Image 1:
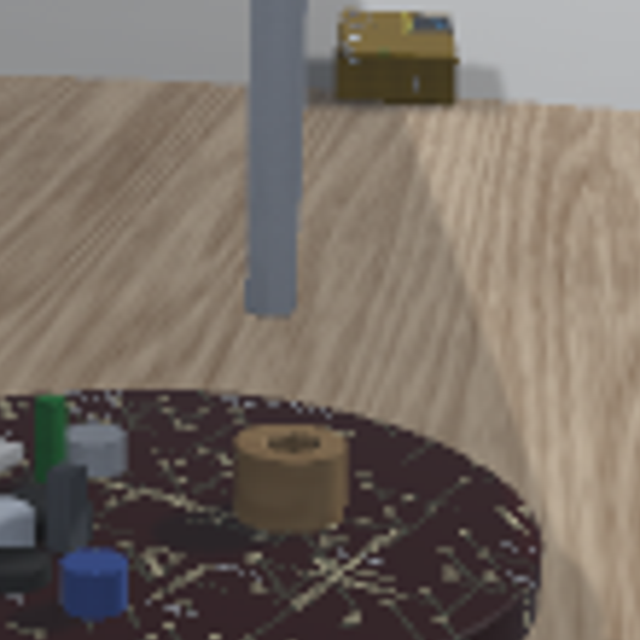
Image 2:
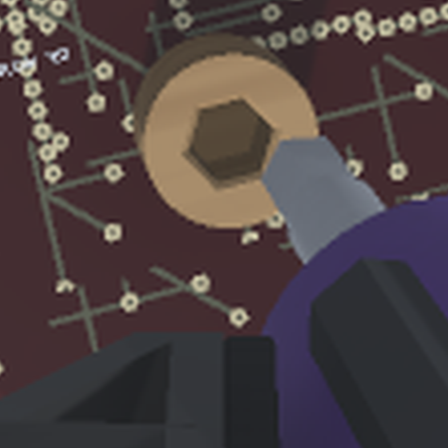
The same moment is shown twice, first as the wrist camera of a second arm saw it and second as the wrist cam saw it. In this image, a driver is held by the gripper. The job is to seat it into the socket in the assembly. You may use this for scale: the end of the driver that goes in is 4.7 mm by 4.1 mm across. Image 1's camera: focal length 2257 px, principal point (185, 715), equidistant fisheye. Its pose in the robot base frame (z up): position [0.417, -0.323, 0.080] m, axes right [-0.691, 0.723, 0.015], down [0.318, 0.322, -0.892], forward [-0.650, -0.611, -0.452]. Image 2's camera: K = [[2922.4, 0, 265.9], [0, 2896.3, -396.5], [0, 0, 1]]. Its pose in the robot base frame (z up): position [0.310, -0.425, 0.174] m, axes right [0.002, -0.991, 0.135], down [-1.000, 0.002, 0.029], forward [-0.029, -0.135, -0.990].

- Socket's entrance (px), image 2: (231, 141)
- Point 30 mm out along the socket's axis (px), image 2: (312, 280)
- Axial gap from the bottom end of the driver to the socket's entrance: 12 mm
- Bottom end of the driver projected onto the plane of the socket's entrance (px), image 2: (273, 129)
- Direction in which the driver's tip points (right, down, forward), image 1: [-0.01, 0.89, 0.45]
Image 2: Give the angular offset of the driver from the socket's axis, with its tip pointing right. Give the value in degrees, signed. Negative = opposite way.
0
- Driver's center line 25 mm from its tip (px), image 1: (278, 27)
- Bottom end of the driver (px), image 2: (304, 175)
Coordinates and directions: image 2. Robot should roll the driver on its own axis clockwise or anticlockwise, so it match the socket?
anticlockwise
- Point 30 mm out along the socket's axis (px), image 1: (302, 107)
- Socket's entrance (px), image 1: (291, 442)
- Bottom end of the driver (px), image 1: (270, 311)
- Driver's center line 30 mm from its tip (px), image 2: (410, 334)
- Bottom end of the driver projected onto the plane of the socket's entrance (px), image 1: (266, 437)
